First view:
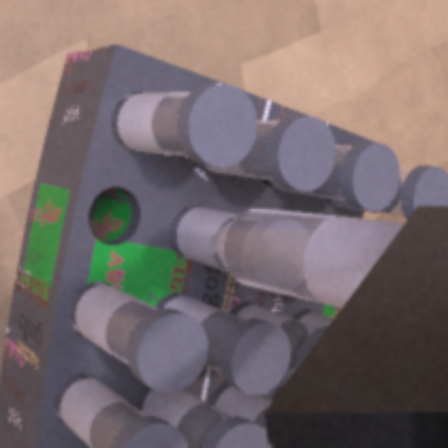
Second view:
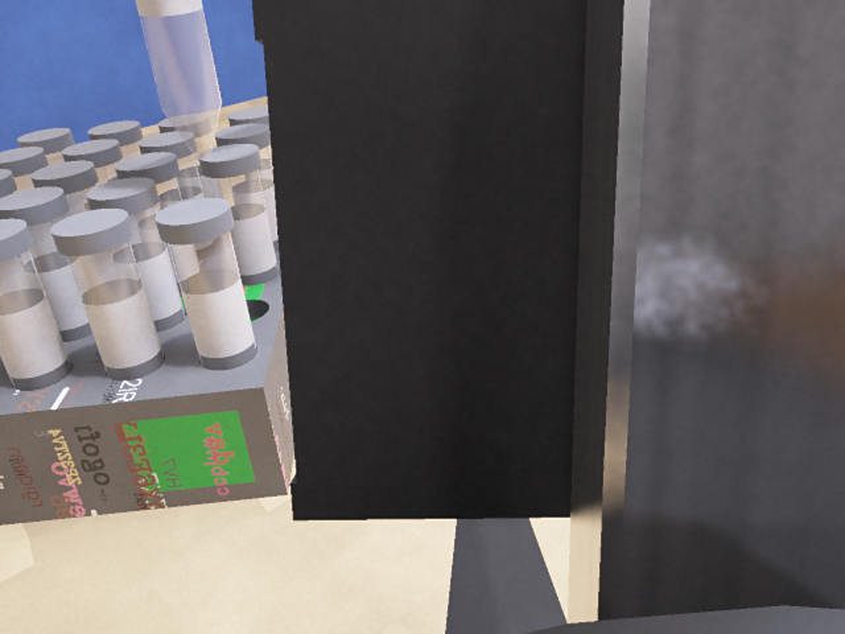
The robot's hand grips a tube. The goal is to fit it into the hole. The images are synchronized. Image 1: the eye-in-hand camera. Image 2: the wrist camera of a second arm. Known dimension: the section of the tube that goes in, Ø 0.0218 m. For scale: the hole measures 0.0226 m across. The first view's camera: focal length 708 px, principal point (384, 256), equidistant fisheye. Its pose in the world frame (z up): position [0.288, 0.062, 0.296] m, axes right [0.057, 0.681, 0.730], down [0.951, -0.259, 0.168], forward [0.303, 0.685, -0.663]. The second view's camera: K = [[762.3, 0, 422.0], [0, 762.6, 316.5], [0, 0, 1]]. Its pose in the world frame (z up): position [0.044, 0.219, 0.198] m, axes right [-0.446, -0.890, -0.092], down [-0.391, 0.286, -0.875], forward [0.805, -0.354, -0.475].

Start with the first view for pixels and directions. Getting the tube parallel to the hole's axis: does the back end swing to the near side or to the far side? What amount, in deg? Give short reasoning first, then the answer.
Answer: If it were straight, the tube would be seen about 35° from end-on
It's seen about 34° from end-on
Its back end leans 35 - 34 = 1° to the near side, so its tip points to the far side
So: 1 degree to the far side
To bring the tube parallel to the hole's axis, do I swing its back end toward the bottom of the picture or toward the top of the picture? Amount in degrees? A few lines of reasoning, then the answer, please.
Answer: Tip at (218, 241)
50 mm back along its center line: (328, 259)
If it were straight, that would be at (330, 271)
The difference has a component of 11.2 px toward the top of the picture
At about 4.03 px/mm, that's 11.2 / 4.03 = 2.8 mm
Its back end leans asin(2.8 / 50) = 3° that way, so its tip points toward the bottom of the picture
So: 3 degrees down
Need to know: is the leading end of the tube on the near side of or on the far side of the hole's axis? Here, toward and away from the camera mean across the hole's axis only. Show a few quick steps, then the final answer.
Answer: The first view: tip at (218, 241), hole at (115, 216)
The second view: tip at (203, 156), hole at (243, 311)
Let g be the gap along the axis, d the offset away from the first view's camera, and s the offset downward in the first view
s ≈ -1.4 mm
In the first view it looks 32.0 mm out along the axis: 0.45 g + 0.89 d + 0.01 s = 32.0
In the second view it looks 61.9 mm out along the axis: 0.9 g + 0.14 d + 0.41 s = 61.9
Solving: g = 69.3 mm, d = 0.9 mm
So: far side
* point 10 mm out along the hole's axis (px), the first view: (126, 219)
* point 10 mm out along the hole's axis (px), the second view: (238, 290)
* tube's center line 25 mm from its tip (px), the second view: (189, 91)
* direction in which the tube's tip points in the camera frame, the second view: [0.06, 0.85, 0.52]
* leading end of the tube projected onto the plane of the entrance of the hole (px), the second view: (240, 313)
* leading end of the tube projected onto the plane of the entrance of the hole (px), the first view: (118, 213)
